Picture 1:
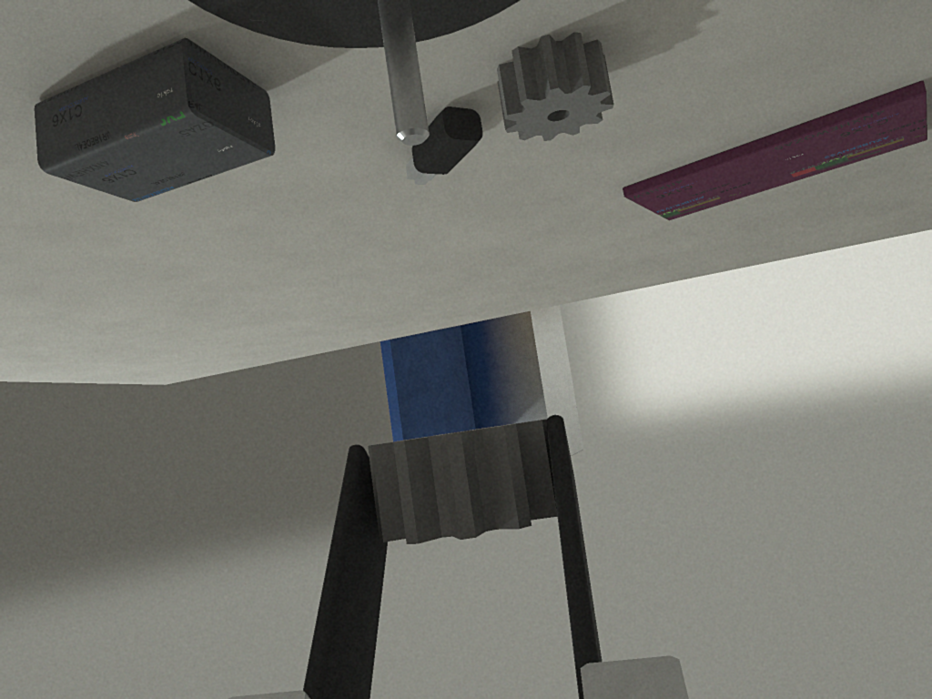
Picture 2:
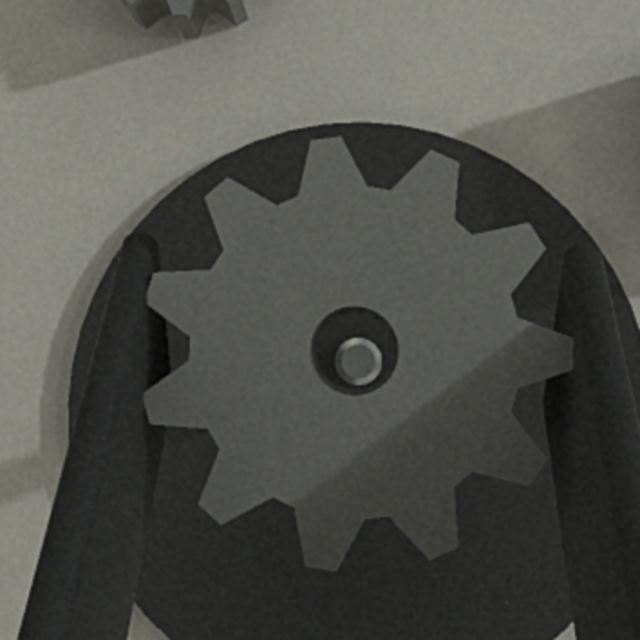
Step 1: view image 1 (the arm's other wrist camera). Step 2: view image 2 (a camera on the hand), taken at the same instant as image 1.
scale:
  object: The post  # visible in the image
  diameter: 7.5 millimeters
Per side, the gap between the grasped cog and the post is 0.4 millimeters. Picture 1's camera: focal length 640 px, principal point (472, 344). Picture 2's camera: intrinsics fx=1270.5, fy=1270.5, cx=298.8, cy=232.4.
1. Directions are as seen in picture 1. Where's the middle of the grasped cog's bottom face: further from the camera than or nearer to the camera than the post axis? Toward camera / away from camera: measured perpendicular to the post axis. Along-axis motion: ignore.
further

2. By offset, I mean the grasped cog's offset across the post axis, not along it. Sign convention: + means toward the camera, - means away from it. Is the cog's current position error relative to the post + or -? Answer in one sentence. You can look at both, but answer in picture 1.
The error is -.

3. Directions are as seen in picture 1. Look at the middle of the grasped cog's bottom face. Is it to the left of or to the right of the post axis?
right

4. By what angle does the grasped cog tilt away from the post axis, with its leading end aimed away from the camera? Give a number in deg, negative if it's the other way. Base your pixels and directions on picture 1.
0
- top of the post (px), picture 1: (413, 140)
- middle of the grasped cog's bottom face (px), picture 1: (458, 432)
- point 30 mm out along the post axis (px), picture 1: (431, 266)
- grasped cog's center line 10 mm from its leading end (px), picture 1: (465, 478)
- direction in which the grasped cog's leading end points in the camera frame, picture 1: [-0.15, -0.98, 0.13]
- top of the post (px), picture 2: (358, 361)
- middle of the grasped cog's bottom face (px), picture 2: (354, 351)
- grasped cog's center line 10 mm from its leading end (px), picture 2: (354, 351)
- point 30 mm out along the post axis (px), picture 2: (358, 362)
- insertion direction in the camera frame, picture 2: [0.05, 0.10, 0.99]
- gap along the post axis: 66.9 mm
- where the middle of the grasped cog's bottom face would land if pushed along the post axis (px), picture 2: (355, 353)
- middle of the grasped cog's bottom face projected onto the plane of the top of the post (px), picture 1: (417, 141)
